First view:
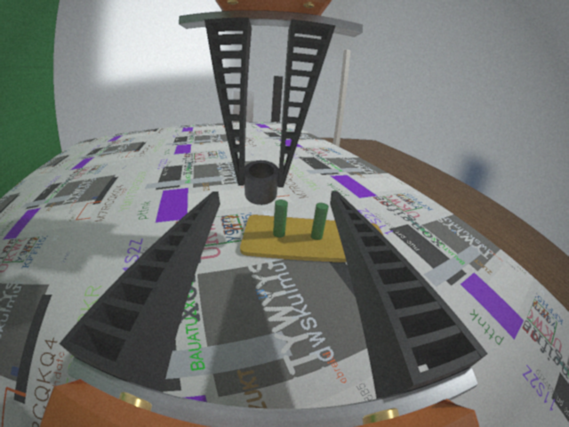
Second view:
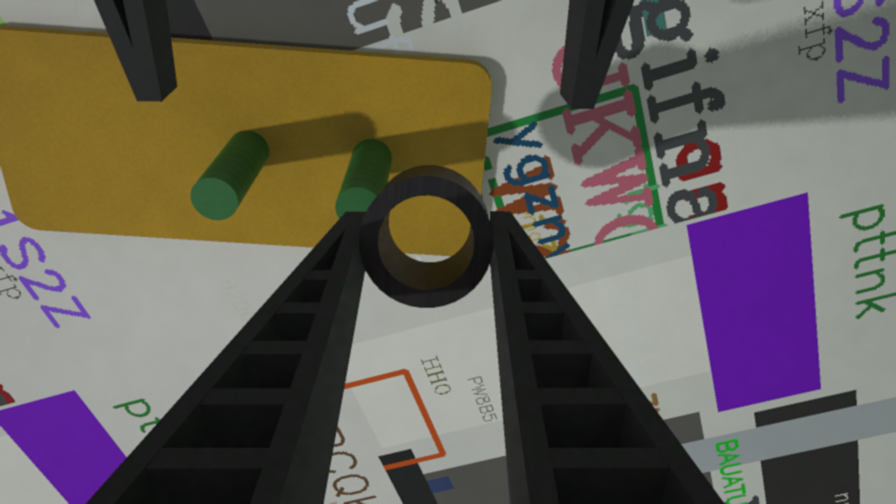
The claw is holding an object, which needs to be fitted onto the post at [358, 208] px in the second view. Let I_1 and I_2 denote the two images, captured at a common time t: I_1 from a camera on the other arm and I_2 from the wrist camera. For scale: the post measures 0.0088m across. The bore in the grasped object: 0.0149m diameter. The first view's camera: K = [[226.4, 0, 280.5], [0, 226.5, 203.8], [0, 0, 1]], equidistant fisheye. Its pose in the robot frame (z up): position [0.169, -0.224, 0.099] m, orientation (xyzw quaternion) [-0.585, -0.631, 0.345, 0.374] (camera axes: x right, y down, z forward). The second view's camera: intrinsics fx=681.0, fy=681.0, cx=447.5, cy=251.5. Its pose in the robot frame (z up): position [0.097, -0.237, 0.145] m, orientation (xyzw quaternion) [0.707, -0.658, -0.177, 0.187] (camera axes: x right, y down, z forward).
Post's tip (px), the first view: [281, 202]
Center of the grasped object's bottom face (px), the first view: [260, 193]
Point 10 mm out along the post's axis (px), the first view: [282, 188]
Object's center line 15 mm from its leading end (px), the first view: [261, 175]
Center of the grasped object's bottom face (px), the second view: [429, 222]
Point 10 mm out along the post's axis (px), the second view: [351, 233]
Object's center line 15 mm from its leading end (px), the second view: [426, 238]
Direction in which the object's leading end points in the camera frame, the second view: [0.00, -0.21, 0.98]
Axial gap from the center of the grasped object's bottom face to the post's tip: 5.8 mm
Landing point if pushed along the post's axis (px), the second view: [430, 208]
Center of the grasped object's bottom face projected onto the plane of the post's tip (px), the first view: [260, 201]
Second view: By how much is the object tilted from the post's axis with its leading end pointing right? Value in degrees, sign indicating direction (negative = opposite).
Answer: 3.1
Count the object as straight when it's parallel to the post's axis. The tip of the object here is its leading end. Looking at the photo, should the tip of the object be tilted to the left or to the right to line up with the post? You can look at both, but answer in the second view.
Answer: To the left.
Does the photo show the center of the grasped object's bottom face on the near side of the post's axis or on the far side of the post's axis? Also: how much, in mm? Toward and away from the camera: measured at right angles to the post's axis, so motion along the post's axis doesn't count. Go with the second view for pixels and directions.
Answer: Near side, 2.6 mm
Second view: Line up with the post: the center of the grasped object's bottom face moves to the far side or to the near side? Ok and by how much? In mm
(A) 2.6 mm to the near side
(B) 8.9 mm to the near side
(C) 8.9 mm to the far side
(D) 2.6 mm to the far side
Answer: D
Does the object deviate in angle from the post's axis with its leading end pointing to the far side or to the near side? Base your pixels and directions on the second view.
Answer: Far side
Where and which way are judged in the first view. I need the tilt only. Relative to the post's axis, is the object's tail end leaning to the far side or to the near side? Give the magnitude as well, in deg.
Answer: Near side, 17.5 degrees
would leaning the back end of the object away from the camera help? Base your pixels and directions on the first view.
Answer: yes
